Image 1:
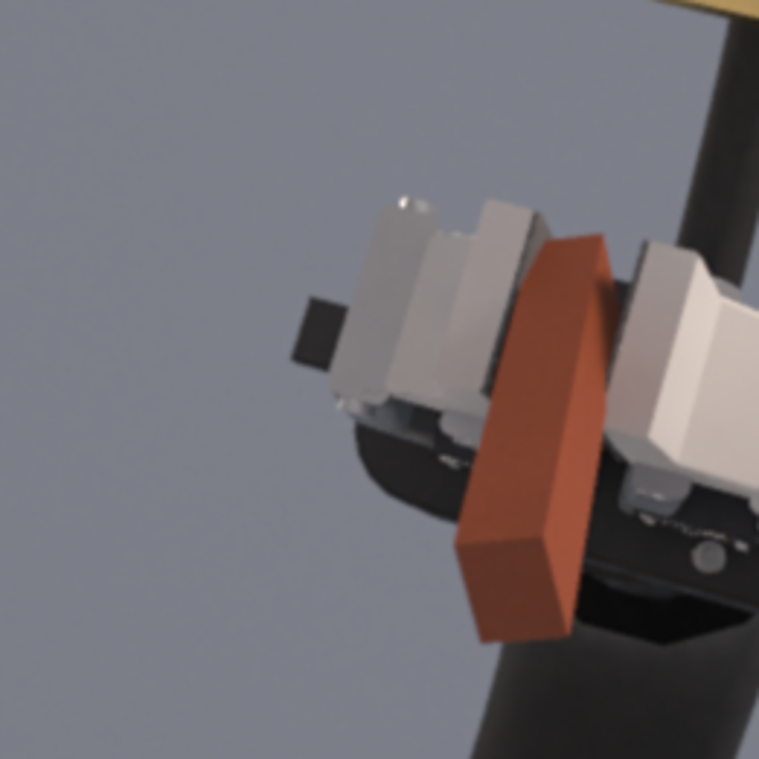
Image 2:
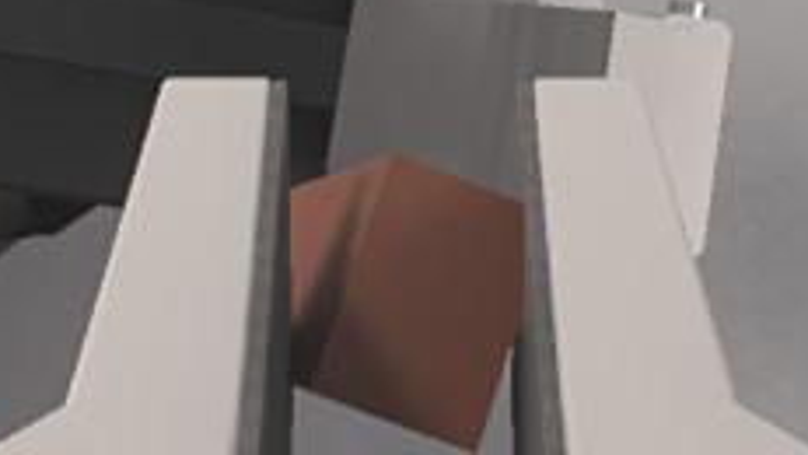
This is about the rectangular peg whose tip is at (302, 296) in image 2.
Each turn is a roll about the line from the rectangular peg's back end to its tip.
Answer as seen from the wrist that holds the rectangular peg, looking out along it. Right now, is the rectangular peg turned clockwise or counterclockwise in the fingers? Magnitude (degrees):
clockwise, 20 deg
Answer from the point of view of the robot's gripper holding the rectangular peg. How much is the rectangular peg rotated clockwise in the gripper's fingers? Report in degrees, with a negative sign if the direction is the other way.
+20
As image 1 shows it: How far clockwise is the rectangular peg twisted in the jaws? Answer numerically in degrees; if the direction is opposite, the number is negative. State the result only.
-20
